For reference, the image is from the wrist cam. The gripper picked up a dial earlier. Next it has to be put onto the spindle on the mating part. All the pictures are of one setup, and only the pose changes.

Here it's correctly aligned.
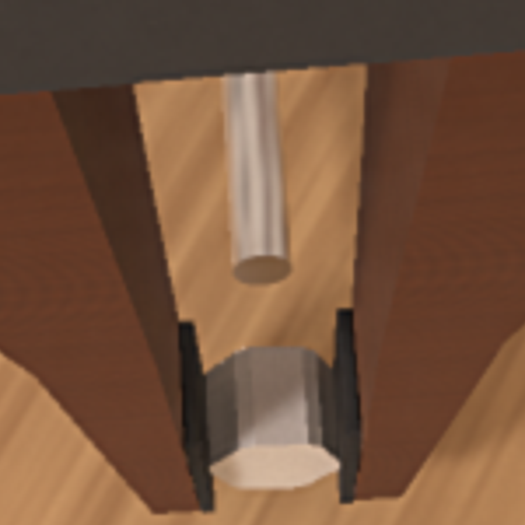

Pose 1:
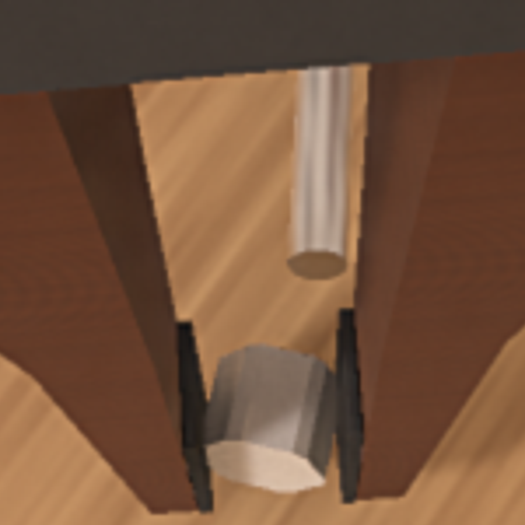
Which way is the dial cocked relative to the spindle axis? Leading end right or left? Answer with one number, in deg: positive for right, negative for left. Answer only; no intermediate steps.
+9.5
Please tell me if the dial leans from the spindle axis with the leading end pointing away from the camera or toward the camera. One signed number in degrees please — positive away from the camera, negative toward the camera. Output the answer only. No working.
-0.2

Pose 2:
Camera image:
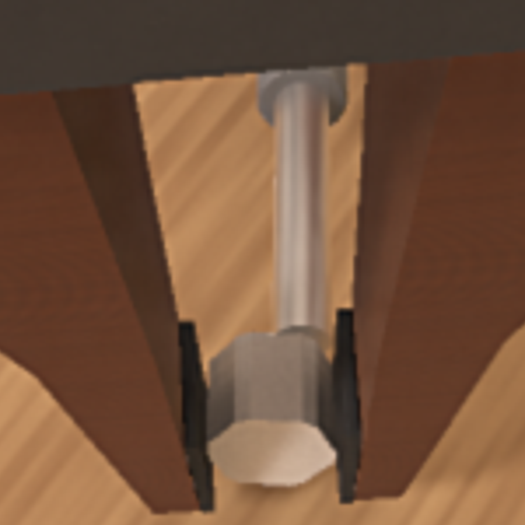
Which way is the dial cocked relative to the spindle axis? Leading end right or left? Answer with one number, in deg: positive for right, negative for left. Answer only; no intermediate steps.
0.0
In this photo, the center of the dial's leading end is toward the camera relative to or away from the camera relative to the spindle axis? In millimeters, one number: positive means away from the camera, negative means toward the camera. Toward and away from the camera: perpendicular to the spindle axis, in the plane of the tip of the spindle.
-0.5
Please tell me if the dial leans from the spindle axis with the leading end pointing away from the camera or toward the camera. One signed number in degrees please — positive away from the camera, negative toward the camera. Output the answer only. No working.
0.0

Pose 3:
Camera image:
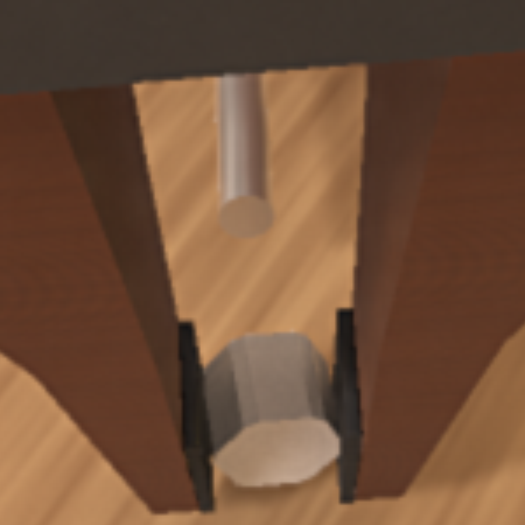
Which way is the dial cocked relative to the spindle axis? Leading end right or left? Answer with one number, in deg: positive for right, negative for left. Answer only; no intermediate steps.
-6.7
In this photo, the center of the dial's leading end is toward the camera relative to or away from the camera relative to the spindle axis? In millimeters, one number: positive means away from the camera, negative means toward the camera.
0.0
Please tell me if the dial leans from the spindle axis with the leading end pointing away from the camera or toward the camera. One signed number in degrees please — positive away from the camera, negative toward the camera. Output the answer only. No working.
-5.0

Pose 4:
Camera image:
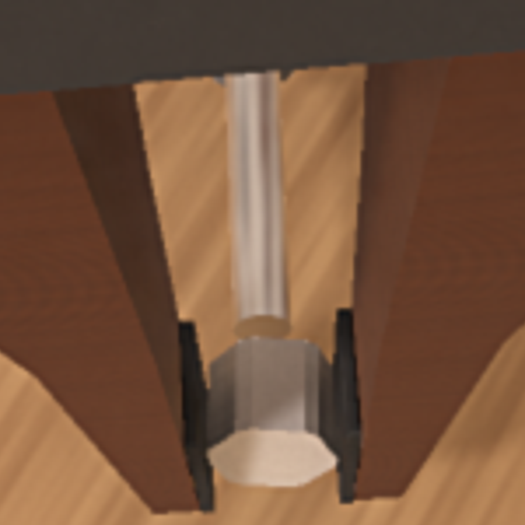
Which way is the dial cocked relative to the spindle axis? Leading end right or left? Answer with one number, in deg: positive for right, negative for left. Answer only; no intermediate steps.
+2.7
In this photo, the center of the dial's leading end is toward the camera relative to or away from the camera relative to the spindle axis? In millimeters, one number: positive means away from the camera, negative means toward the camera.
-3.7
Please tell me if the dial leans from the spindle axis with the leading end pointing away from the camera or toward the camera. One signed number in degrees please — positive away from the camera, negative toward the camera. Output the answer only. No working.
+4.2

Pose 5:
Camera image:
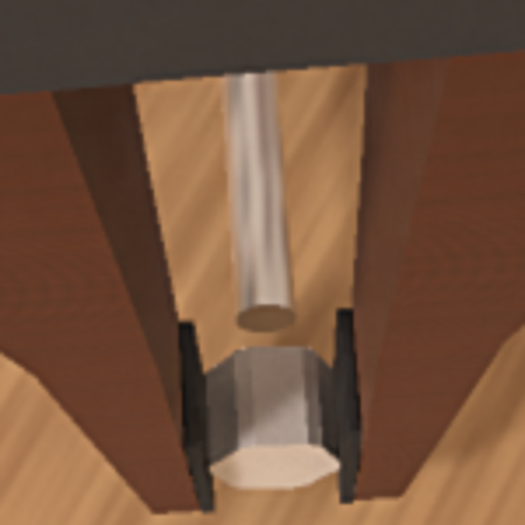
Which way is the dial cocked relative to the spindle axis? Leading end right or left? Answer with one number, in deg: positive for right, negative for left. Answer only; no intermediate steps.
0.0
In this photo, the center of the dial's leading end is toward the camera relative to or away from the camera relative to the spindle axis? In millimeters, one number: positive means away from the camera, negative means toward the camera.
0.0
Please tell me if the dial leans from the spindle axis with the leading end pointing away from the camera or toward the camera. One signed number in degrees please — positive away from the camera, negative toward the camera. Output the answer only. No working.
+0.1

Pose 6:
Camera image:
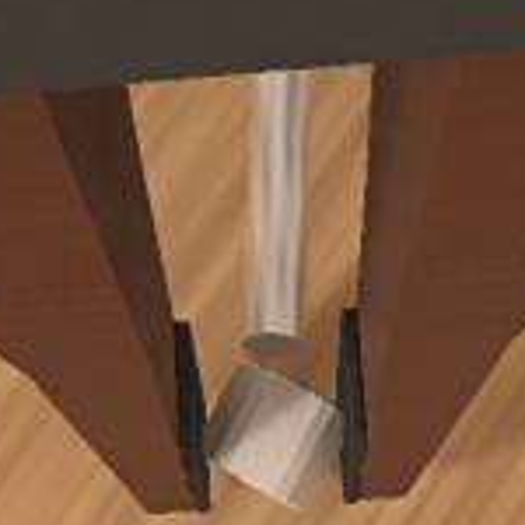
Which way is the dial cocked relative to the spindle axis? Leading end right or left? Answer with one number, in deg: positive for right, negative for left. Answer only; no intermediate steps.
+26.1
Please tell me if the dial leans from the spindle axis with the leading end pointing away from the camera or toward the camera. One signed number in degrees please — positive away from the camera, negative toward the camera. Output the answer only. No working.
-14.2

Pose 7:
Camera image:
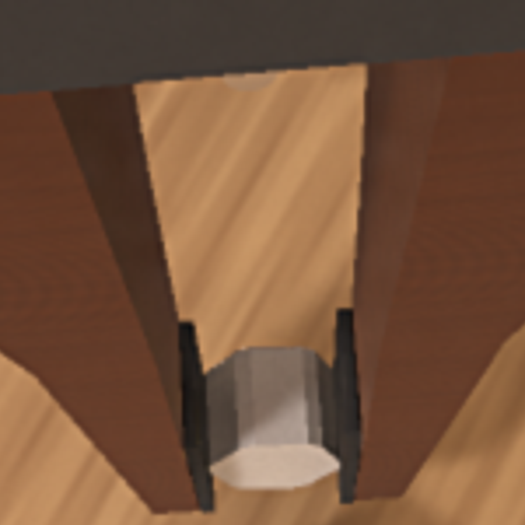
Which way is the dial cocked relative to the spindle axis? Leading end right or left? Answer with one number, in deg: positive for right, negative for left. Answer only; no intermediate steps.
0.0
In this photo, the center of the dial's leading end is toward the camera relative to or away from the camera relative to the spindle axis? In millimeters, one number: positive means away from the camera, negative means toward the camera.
-0.1
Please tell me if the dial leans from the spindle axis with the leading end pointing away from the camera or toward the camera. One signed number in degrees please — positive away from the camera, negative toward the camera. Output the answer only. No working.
0.0
